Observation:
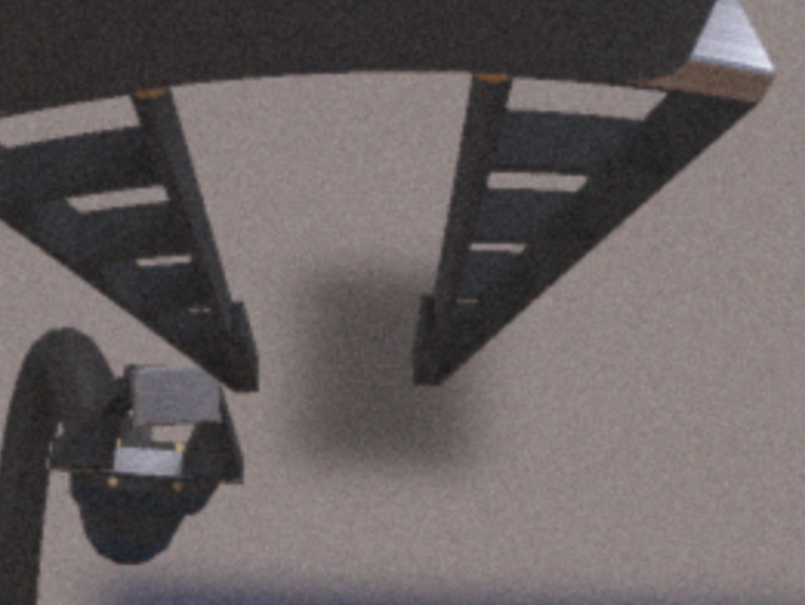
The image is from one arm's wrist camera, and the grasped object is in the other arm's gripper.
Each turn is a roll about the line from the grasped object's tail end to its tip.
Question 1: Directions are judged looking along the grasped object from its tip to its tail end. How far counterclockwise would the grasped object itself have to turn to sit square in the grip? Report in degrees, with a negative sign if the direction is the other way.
-8
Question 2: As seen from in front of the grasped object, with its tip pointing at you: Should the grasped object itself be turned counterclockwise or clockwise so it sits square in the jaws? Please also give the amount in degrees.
8 degrees clockwise
